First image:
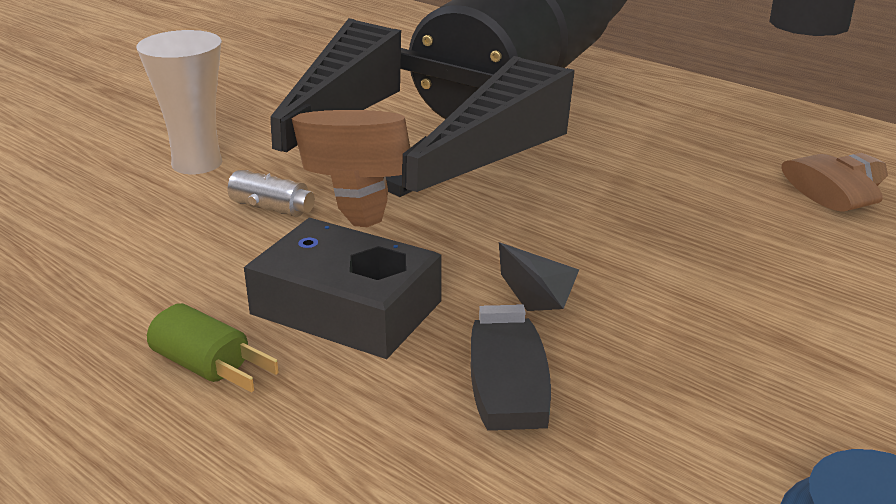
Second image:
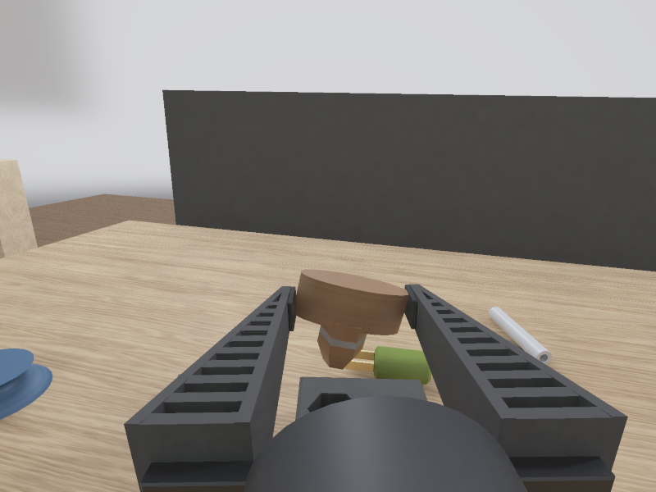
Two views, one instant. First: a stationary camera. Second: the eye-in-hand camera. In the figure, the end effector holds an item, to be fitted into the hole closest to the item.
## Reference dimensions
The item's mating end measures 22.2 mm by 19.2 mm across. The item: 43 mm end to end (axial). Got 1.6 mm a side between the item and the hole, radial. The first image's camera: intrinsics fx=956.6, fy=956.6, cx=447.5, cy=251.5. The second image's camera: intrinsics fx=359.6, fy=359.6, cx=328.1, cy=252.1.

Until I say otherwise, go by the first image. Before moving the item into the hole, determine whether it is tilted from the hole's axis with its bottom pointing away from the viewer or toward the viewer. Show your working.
Bottom at (367, 220)
30 mm back along its center line: (353, 149)
If it were straight, that would be at (364, 151)
The difference has a component of 3.4 px away from the viewer
At about 1.13 px/mm, that's 3.4 / 1.13 = 3.0 mm
Its rear end leans asin(3.0 / 30) = 6° that way, so its bottom points toward the viewer
So: toward
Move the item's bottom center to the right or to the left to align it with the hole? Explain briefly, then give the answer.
Bottom at (367, 220), hole at (378, 262)
Gap along the axis ≈ 23.0 mm
Pushed straight in, it lands at (370, 270)
Its miss has a component of 8.2 px to the left
Scale that way ≈ 2.46 px/mm
Offset = 8.2 / 2.46 = 3.3 mm
So: right
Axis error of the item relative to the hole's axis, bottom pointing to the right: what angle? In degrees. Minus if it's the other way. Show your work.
Bottom at (367, 220)
30 mm back along its center line: (353, 149)
If it were straight, that would be at (364, 151)
The difference has a component of 11.4 px to the left
At about 2.66 px/mm, that's 11.4 / 2.66 = 4.3 mm
Its rear end leans asin(4.3 / 30) = 8° that way, so its bottom points to the right
So: +8
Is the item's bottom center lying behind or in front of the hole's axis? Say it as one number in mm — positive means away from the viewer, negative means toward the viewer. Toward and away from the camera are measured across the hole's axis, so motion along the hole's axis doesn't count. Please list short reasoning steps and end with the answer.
The first image: bottom at (367, 220), hole at (378, 262)
The second image: bottom at (335, 361), hole at (334, 409)
Let g be the gap along the axis, d the offset away from the first image's camera, and s the offset to the right in the first image
s ≈ -3.3 mm
In the first image it looks 16.6 mm out along the axis: 0.85 g + 0.53 d = 16.6
In the second image it looks 21.3 mm out along the axis: 0.74 g - 0.54 d - 0.39 s = 21.3
Solving: g = 23.0 mm, d = -5.6 mm
So: -5.6
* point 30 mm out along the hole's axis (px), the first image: (375, 198)
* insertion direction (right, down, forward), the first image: [0.00, 0.85, 0.52]
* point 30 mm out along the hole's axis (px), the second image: (336, 356)
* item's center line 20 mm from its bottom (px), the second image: (344, 325)
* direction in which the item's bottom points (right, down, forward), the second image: [-0.21, 0.93, 0.32]
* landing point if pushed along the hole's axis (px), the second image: (333, 400)
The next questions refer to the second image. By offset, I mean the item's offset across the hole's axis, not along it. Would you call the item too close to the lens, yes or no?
No
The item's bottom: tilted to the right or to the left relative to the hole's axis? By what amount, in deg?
10 degrees left
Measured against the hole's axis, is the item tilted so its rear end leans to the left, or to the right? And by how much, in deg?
10 degrees right
